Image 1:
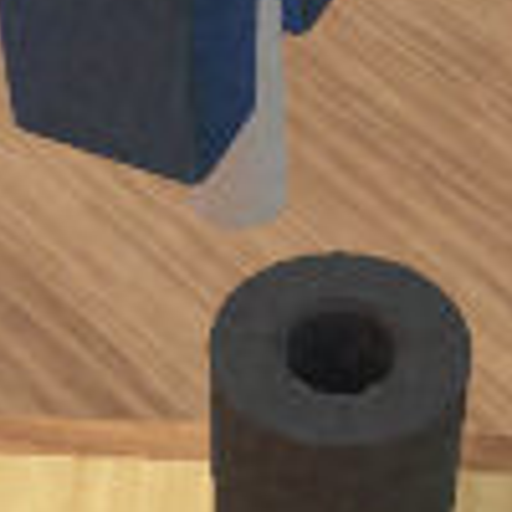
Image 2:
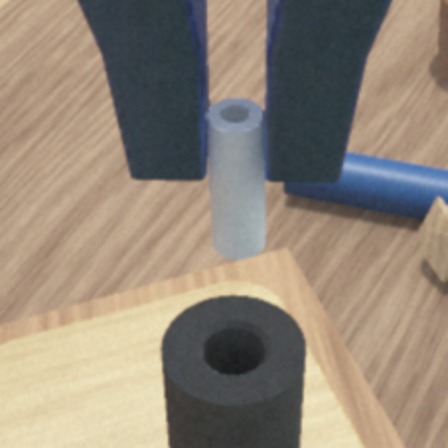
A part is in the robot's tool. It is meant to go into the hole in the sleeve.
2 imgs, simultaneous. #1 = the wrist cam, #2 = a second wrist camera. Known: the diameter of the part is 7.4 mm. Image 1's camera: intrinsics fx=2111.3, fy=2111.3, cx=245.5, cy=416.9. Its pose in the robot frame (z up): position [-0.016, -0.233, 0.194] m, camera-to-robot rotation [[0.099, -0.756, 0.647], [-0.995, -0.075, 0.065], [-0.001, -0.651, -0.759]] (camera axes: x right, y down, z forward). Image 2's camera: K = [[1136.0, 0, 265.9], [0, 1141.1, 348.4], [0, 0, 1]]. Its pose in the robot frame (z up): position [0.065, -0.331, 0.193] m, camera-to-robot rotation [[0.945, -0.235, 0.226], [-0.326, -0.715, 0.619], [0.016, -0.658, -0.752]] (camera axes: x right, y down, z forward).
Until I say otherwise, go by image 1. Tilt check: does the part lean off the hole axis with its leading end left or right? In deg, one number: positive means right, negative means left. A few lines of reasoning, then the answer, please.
Leading end at [238, 196]
10 mm back along its center line: [232, 95]
If it were straight, that would be at [237, 95]
The difference has a component of 5.5 px left
At about 13.88 px/mm, that's 5.5 / 13.88 = 0.4 mm
Its top leans asin(0.4 / 10) = 2° that way, so its leading end points right
Final answer: 2

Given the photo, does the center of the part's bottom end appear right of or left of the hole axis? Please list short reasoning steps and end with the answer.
Leading end at [238, 196], hole at [340, 345]
Gap along the axis ≈ 11.9 mm
Pushed straight in, it lands at [238, 305]
Its miss has a component of 102.3 px left
Scale that way ≈ 12.63 px/mm
Offset = 102.3 / 12.63 = 8.1 mm
Final answer: Left

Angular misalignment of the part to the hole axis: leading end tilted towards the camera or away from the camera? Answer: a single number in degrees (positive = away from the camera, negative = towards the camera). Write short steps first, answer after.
Leading end at [238, 196]
10 mm back along its center line: [232, 95]
If it were straight, that would be at [237, 95]
The difference has a component of 0.4 px towards the camera
At about 9.17 px/mm, that's 0.4 / 9.17 = 0.0 mm
Its top leans asin(0.0 / 10) = 0° that way
Final answer: 0

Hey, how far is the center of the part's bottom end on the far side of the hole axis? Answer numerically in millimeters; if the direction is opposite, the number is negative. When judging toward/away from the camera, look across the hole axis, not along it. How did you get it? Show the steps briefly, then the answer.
Image 1: leading end at [238, 196], hole at [340, 345]
Image 2: leading end at [238, 241], hole at [233, 347]
Let g be the gap along the axis, d the offset away from image 1's camera, and s the offset to the right in image 1
s ≈ -8.1 mm
In image 1 it looks 10.9 mm out along the axis: 0.68 g + 0.74 d + 0.03 s = 10.9
In image 2 it looks 0.8 mm across the axis (right is positive): 0.93 d + 0.37 s = 0.8
Solving: g = 11.9 mm, d = 4.1 mm
Final answer: 4.1
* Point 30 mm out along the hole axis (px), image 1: [355, 45]
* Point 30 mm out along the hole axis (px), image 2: [232, 184]
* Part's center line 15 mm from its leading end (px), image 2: [236, 154]
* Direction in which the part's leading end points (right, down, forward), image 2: [0.00, 0.68, 0.73]
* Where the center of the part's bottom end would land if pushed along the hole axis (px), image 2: [239, 301]

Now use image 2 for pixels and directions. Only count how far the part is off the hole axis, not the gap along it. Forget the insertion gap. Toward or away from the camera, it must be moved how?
Toward the camera

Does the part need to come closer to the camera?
Yes.
